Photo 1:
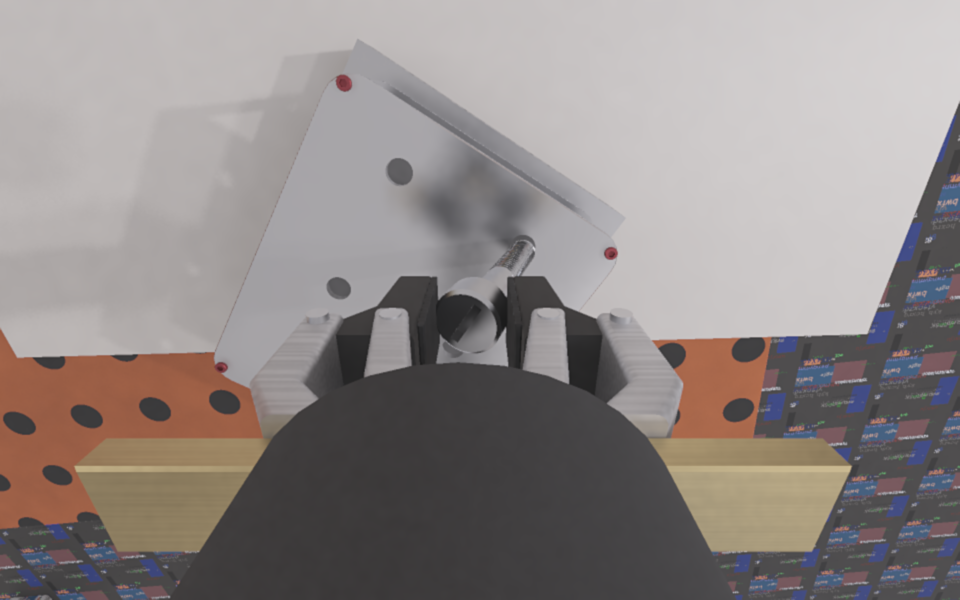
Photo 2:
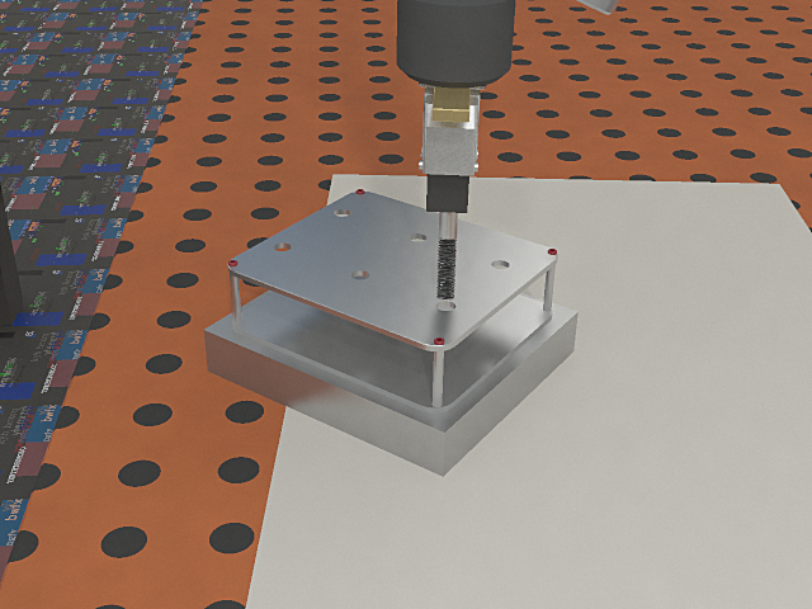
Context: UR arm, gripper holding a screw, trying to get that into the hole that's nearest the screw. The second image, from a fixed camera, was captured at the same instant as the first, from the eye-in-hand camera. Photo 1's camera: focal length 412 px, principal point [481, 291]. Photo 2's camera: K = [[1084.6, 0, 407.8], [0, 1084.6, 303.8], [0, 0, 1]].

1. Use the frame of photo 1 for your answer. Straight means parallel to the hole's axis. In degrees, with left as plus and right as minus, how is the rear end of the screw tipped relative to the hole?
+18°
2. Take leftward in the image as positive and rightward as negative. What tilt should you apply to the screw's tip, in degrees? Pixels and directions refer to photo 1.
18°
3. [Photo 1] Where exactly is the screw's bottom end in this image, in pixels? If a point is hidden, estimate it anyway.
[523, 251]
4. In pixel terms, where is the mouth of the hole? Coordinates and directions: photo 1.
[522, 247]
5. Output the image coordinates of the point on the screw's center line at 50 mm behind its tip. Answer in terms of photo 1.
[482, 303]
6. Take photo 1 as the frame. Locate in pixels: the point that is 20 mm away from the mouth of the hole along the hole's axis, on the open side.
[527, 264]
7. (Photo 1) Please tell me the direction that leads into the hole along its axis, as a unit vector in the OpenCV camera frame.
[0.00, -0.40, 0.91]
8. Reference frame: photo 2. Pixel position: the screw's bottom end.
[445, 298]
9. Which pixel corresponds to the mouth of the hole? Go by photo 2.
[445, 305]
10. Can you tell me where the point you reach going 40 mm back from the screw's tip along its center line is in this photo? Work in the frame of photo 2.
[448, 221]
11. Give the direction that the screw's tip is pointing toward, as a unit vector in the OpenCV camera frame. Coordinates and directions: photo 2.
[-0.03, 0.98, 0.20]
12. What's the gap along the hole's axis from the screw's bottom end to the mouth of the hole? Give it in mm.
4 mm
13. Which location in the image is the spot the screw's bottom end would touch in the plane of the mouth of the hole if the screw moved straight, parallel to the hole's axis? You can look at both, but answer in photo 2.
[445, 305]
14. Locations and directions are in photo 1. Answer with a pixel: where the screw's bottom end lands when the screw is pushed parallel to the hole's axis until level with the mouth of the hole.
[522, 248]
